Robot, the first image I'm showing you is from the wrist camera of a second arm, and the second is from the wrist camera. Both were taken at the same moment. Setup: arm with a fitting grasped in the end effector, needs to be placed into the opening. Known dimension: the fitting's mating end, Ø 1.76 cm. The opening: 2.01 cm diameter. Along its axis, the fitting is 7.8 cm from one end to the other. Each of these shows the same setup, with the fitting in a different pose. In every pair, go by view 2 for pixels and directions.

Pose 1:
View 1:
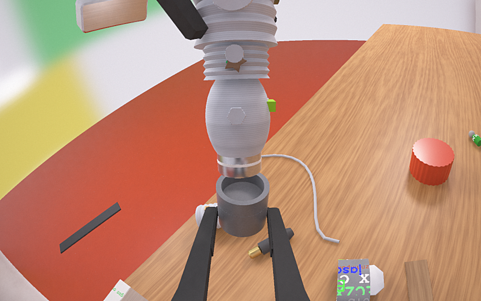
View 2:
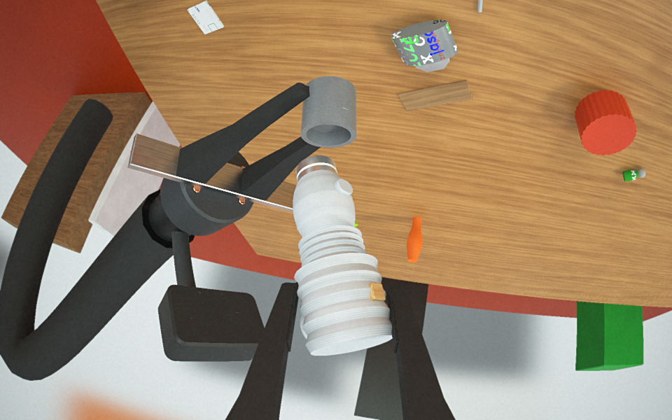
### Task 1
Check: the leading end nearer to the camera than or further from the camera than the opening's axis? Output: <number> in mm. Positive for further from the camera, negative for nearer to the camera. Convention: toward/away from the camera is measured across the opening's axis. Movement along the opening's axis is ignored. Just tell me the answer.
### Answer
4

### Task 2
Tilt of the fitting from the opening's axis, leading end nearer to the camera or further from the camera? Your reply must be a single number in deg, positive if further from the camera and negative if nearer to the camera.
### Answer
16

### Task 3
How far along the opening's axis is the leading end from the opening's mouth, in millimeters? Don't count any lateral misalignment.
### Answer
14 mm

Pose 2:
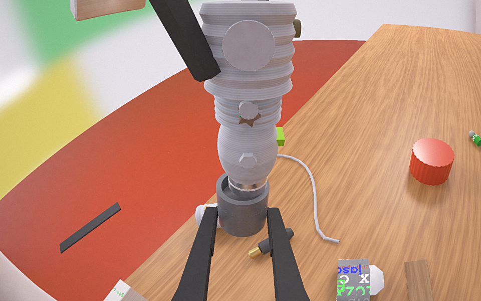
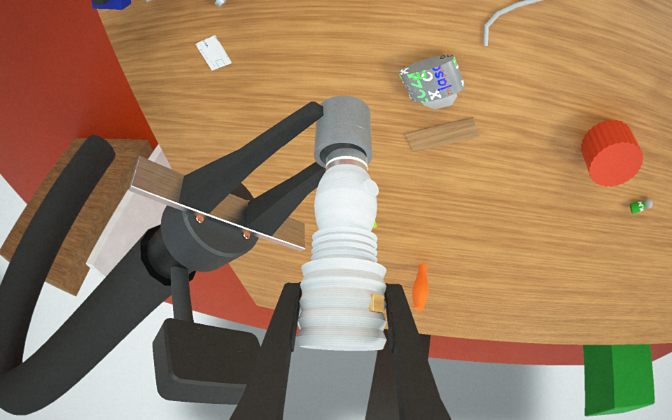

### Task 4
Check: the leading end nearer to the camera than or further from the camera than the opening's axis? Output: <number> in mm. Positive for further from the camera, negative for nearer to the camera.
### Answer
2

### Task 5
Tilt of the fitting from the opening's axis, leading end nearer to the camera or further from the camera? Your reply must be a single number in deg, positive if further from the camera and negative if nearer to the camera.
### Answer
0

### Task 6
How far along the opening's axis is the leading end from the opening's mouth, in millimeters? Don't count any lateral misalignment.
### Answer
0 mm

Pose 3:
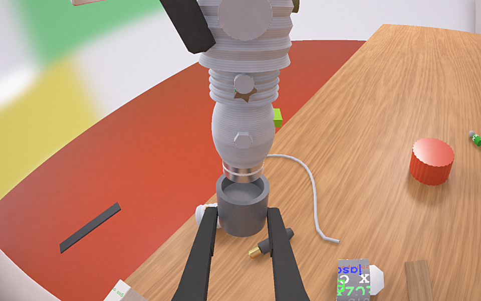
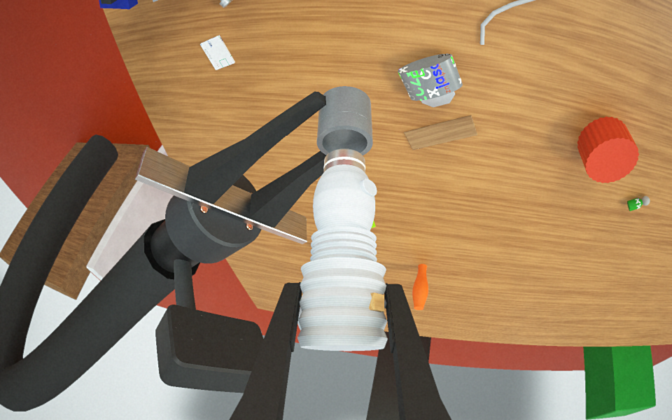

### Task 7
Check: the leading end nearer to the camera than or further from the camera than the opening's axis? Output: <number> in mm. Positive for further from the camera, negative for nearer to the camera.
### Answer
0

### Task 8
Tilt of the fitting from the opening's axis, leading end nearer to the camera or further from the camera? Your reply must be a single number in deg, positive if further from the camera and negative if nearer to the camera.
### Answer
0

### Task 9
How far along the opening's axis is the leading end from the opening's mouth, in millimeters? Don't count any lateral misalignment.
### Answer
9 mm

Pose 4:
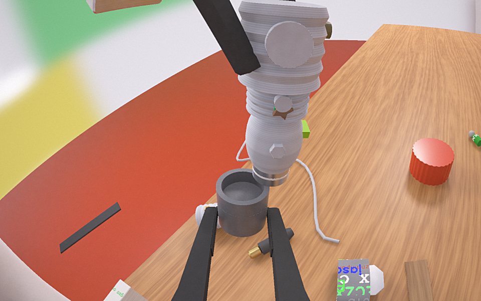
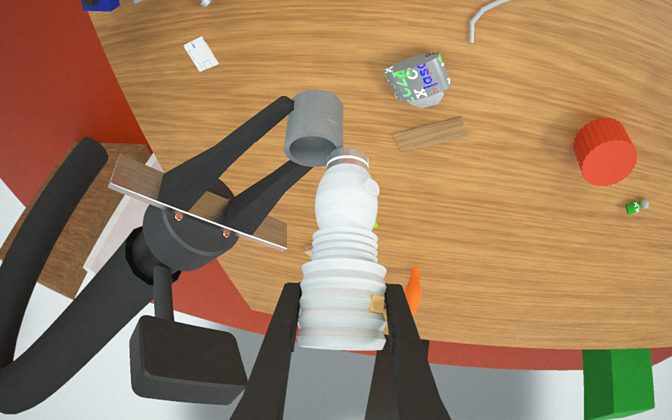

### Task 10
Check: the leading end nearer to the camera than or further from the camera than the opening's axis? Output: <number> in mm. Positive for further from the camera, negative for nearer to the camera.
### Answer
4

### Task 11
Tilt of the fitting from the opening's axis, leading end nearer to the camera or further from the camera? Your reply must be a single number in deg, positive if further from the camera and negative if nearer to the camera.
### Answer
-1

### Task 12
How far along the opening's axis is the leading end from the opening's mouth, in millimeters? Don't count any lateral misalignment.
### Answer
0 mm

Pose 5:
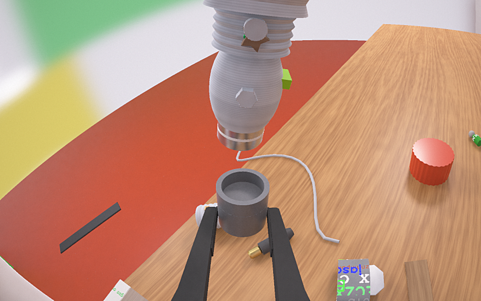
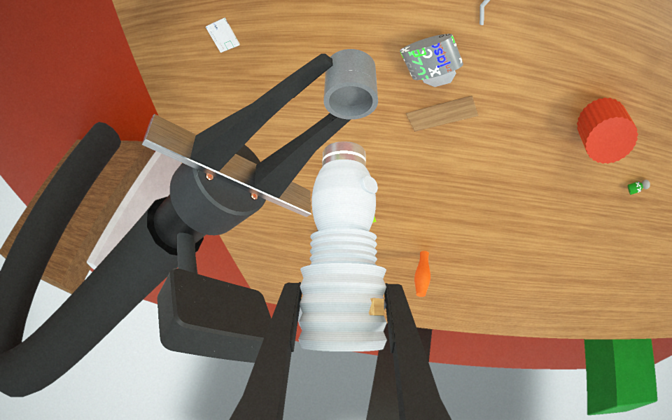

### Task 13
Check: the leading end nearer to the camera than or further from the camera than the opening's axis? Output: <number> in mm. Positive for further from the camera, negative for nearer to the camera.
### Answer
1

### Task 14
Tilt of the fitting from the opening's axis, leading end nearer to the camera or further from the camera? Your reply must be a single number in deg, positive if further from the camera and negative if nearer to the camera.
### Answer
-7

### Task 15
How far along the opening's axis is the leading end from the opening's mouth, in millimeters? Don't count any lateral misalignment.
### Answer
28 mm

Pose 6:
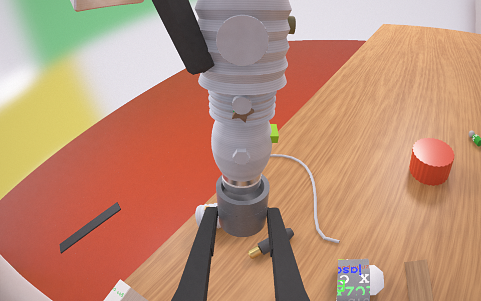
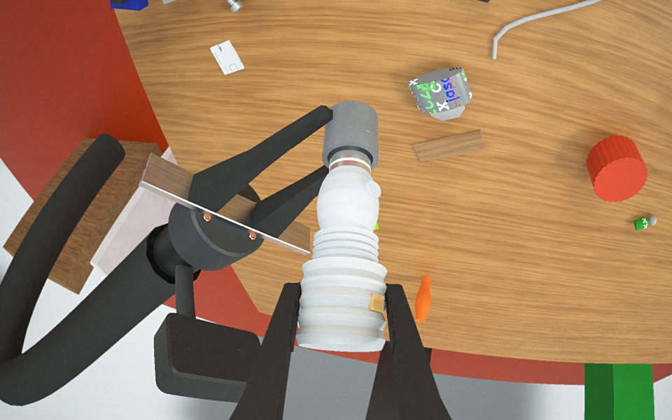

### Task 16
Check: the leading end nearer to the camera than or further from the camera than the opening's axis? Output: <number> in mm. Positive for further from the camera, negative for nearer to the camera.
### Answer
-1

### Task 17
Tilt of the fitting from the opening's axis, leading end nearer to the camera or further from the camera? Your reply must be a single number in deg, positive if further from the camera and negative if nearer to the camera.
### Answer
0

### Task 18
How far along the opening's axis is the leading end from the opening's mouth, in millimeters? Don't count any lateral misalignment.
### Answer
2 mm
